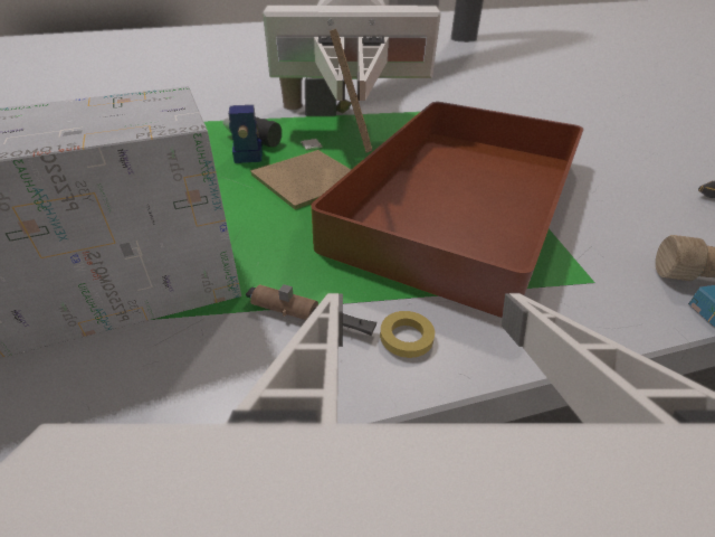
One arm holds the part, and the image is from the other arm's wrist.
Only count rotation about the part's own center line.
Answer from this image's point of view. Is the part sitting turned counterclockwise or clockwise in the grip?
counterclockwise

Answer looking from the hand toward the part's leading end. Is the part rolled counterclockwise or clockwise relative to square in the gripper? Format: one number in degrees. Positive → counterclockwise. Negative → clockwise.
-19

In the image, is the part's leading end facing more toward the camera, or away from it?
toward

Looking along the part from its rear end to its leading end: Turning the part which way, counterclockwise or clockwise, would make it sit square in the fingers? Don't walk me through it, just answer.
counterclockwise
